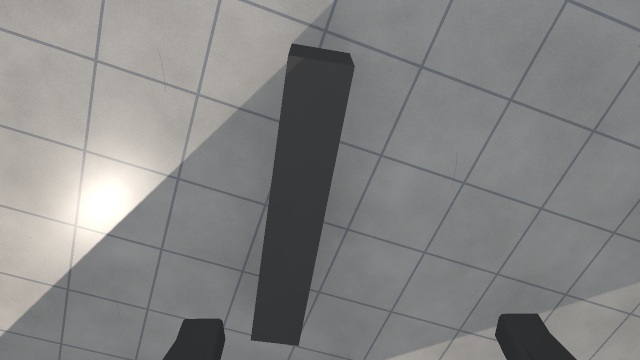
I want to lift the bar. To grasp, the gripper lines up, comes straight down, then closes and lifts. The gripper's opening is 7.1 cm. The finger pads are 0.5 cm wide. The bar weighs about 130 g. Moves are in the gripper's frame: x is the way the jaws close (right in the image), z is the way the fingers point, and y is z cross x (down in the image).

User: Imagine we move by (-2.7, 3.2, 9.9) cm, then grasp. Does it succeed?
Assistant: No

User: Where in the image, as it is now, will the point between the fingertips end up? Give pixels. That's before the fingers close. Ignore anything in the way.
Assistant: (286, 226)

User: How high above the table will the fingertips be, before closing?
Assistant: 3.3 cm

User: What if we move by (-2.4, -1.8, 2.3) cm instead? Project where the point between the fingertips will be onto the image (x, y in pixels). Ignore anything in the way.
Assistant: (270, 223)

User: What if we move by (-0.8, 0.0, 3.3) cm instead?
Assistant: (325, 252)
